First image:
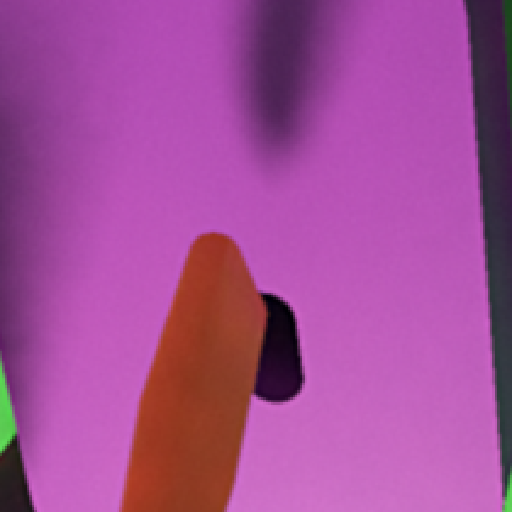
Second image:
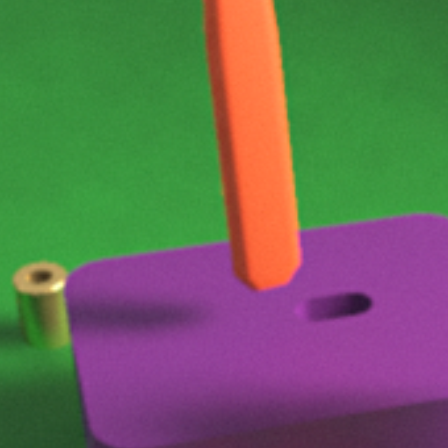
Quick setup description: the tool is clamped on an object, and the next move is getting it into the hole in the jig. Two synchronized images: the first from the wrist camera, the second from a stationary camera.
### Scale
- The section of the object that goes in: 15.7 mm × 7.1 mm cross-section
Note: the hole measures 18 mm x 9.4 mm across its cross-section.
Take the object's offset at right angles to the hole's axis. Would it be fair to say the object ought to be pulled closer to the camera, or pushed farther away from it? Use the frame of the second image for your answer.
pushed
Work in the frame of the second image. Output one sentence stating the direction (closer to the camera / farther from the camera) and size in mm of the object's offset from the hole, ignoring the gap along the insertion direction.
The object is 3 mm closer to the camera.
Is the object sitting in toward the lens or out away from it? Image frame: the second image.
in
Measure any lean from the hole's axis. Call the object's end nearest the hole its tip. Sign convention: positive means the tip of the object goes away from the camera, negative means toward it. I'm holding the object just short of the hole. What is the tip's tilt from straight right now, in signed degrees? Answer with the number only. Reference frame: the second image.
-9
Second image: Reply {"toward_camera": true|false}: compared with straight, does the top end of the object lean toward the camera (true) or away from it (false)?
{"toward_camera": false}
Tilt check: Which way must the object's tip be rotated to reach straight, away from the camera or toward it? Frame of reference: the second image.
The tip must be rotated 9° away from the camera.
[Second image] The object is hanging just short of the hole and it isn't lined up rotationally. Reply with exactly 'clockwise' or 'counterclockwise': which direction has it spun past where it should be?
counterclockwise
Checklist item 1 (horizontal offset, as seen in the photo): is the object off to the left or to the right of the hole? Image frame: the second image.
Left
